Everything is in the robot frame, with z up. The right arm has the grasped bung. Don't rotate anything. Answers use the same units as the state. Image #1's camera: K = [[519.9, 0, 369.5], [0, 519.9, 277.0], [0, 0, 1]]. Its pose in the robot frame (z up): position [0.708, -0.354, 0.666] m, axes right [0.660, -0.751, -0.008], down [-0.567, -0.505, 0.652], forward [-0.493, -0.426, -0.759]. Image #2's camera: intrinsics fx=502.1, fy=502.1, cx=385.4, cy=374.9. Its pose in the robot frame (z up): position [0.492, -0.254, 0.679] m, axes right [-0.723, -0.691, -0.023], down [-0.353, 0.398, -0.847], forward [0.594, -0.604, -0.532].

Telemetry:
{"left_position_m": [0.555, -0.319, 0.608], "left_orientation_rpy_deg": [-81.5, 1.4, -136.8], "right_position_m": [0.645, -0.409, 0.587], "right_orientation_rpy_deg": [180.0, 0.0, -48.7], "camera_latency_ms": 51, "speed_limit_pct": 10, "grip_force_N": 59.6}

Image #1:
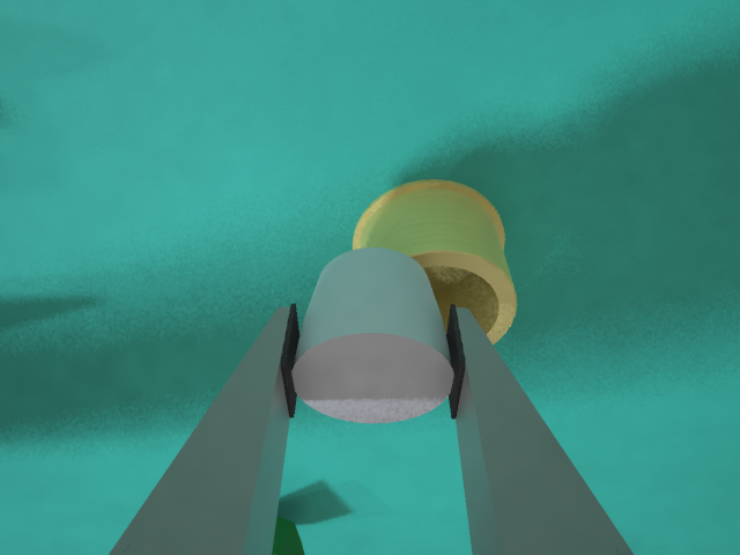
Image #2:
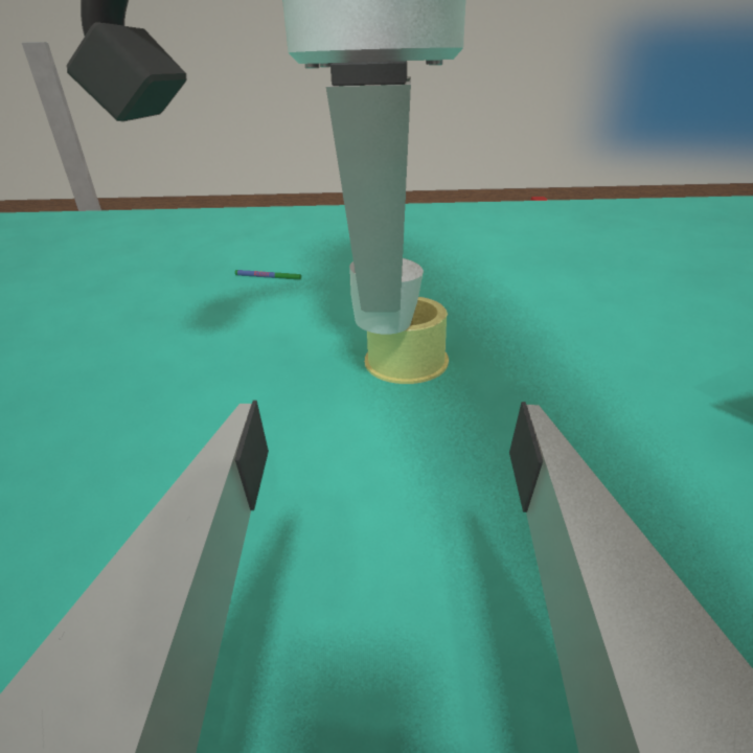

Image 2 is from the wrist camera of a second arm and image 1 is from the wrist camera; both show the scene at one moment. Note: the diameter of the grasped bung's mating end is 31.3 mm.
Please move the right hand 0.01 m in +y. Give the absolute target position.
[0.645, -0.399, 0.587]
